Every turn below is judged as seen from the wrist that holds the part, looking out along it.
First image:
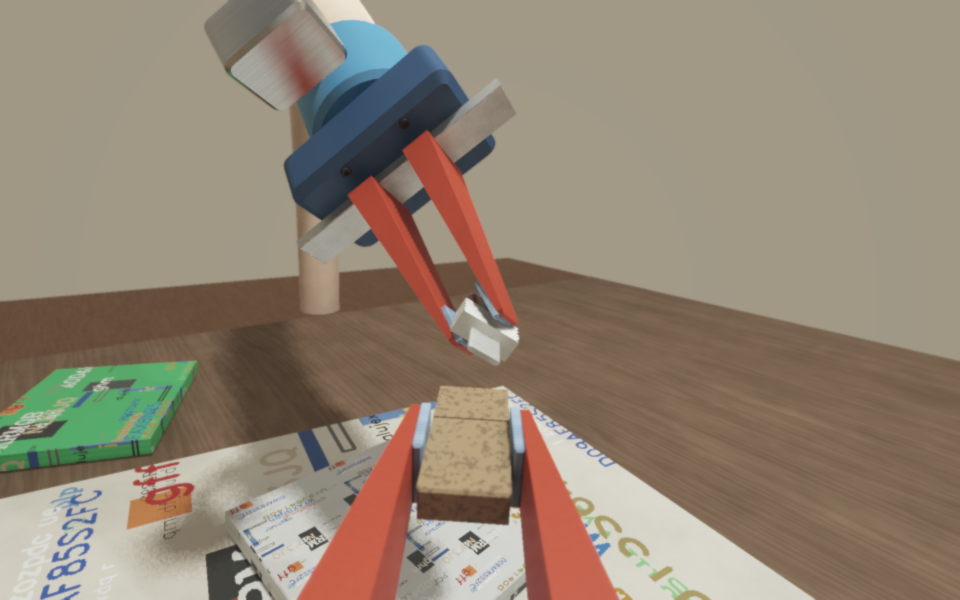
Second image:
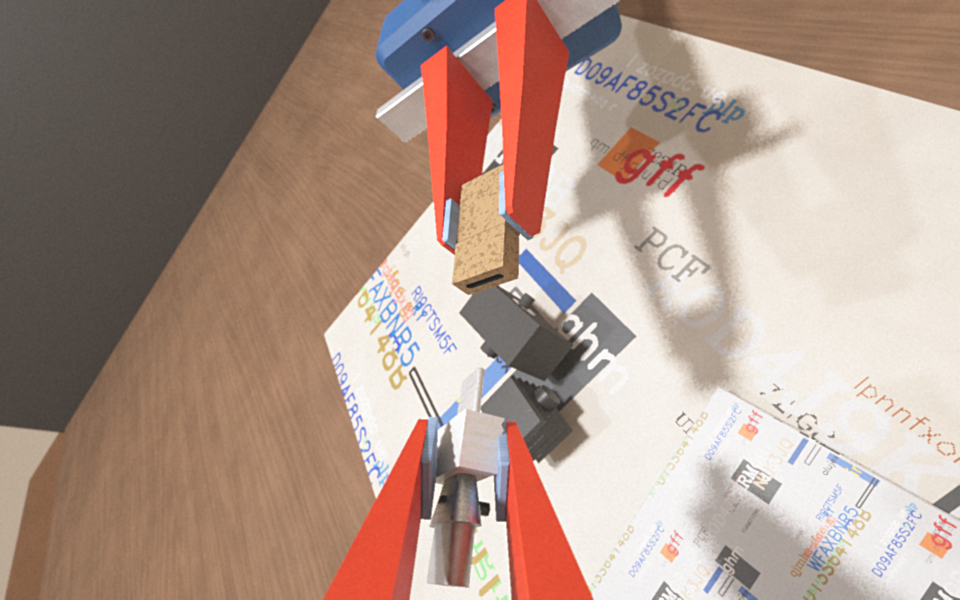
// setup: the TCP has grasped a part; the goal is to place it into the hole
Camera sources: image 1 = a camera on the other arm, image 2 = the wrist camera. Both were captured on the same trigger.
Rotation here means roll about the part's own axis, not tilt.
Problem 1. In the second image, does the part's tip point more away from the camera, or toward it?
Away
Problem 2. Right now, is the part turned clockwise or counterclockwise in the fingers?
Clockwise
